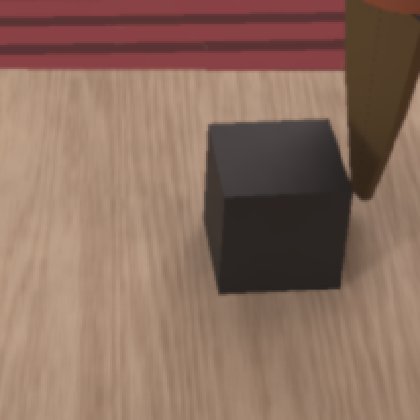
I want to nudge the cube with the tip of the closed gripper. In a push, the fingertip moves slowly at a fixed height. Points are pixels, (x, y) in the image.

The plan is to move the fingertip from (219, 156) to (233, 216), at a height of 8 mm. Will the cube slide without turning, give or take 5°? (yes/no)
no

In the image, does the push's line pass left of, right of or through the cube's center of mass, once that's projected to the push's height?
Left of it

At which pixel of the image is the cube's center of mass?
(273, 205)

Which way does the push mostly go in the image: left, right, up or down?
down
